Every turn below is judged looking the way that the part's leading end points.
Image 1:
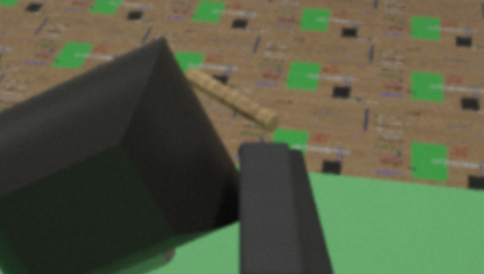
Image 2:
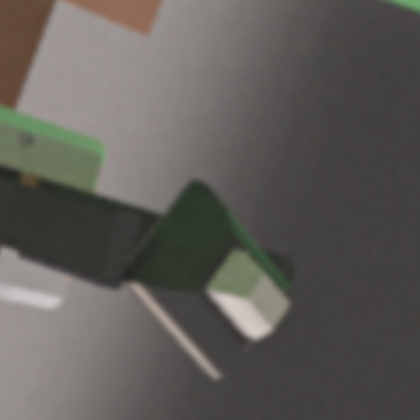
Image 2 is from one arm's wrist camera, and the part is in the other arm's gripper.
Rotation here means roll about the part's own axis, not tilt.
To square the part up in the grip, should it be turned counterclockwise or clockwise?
clockwise
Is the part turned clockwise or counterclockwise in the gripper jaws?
counterclockwise
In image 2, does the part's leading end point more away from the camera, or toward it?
toward
